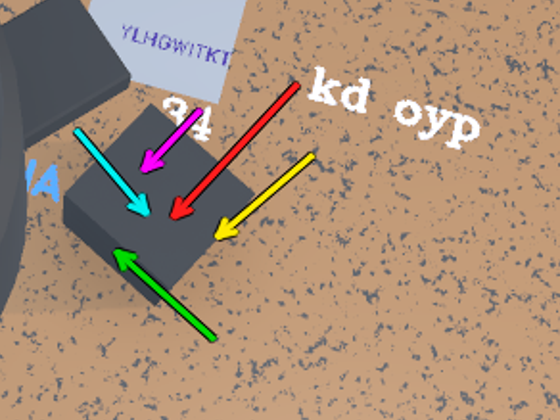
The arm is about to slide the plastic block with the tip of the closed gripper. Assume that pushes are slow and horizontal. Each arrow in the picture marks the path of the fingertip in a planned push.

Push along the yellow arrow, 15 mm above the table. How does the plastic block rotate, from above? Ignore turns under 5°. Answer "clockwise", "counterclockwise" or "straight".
clockwise
